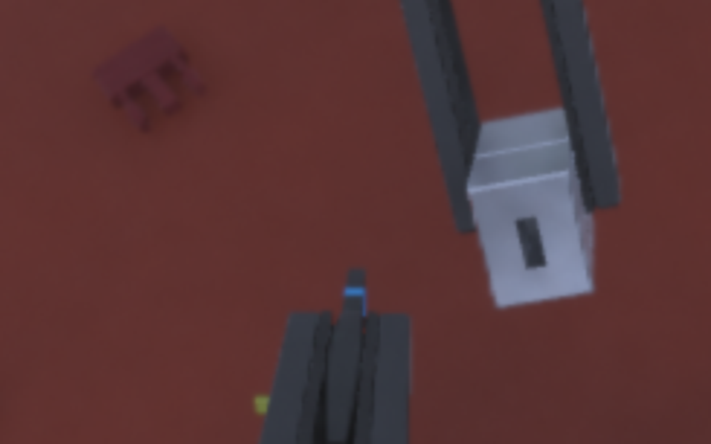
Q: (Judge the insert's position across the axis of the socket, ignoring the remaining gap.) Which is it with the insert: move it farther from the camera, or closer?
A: Move it closer to the camera, 11.4 mm.

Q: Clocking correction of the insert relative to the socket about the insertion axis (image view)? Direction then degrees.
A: CCW 14.1 deg

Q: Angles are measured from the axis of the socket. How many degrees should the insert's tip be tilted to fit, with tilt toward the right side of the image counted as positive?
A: 6.8°

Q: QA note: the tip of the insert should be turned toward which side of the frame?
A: Right

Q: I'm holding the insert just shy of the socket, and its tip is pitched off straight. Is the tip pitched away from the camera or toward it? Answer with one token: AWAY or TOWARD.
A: AWAY

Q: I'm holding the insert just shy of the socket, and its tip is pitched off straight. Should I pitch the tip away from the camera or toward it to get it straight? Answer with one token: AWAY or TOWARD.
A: TOWARD

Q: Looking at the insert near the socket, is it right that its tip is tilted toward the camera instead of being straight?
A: No

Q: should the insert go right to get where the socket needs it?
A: yes

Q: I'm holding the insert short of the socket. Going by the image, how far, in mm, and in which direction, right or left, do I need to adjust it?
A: 18.2 mm, right

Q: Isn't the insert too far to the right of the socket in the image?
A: No
